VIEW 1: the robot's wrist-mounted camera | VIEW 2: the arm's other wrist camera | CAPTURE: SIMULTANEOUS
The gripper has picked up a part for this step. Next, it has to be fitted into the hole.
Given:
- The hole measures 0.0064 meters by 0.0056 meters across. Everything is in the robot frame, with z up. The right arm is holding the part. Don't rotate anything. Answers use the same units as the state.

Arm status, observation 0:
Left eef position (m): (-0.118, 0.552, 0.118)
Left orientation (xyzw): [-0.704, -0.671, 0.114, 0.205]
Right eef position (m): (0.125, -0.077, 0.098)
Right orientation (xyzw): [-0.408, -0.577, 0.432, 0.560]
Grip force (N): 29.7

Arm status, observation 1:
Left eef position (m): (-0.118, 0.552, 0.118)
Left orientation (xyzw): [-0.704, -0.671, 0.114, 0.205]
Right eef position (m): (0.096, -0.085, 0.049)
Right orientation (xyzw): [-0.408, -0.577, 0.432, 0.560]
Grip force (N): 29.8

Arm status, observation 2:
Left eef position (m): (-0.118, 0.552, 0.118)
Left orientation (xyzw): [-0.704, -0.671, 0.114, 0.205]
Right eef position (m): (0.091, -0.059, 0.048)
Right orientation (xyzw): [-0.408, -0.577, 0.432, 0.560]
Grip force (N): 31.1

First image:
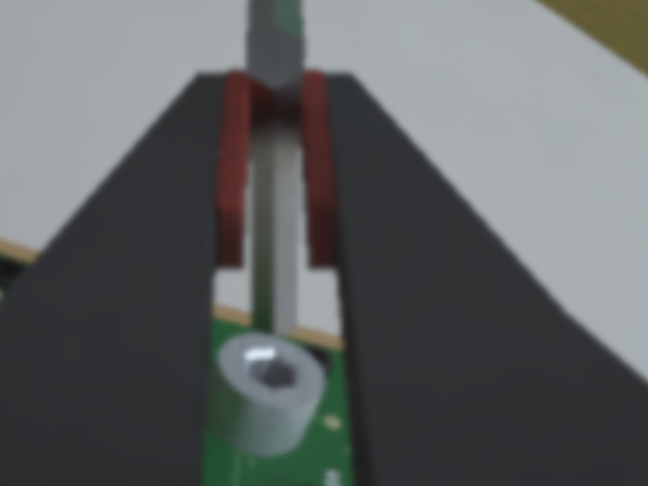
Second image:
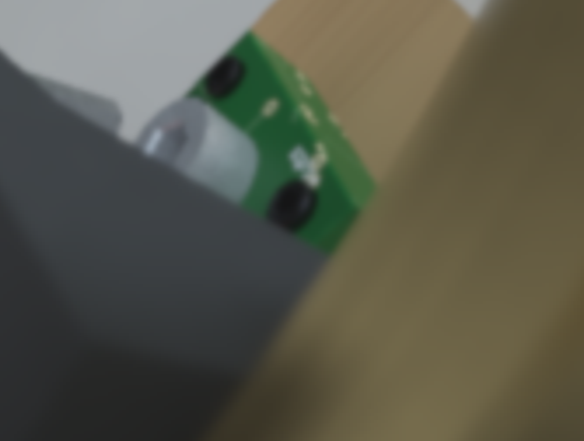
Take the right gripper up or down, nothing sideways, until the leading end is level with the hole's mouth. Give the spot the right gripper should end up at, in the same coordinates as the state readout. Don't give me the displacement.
(0.091, -0.059, 0.042)

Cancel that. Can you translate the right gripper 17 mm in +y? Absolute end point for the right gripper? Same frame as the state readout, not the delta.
(0.091, -0.042, 0.048)
